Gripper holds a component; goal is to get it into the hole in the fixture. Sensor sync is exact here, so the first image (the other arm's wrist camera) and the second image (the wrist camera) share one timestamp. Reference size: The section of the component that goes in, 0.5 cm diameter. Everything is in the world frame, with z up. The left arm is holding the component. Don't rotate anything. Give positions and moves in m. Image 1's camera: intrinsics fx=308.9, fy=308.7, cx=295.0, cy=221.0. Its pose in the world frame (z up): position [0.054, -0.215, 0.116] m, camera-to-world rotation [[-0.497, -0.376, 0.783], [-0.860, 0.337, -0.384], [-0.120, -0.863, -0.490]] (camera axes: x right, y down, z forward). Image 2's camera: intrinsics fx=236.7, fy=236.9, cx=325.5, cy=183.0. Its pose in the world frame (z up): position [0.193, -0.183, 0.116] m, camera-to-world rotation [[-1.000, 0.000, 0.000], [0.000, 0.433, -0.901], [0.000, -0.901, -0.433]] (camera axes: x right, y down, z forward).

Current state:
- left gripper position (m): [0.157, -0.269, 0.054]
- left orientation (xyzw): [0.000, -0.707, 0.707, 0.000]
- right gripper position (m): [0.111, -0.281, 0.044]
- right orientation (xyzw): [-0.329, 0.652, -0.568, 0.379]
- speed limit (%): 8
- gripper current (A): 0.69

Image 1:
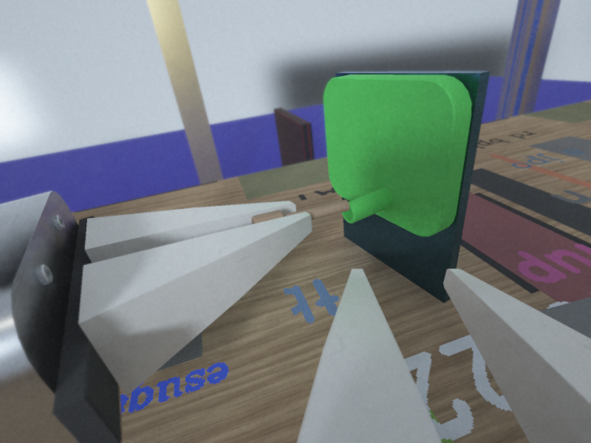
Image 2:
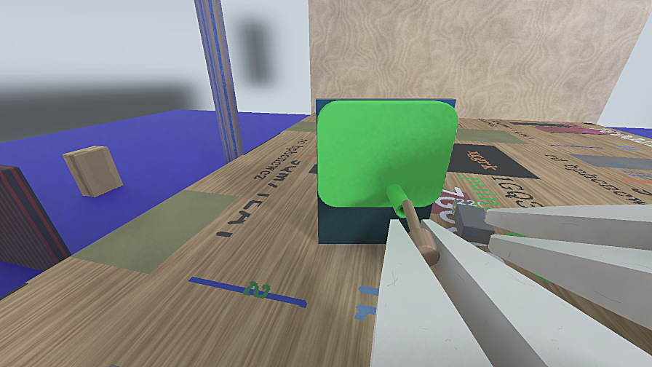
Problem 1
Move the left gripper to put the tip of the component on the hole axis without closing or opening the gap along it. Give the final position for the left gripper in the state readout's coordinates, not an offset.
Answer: [0.157, -0.269, 0.049]
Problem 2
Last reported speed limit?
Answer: 8%
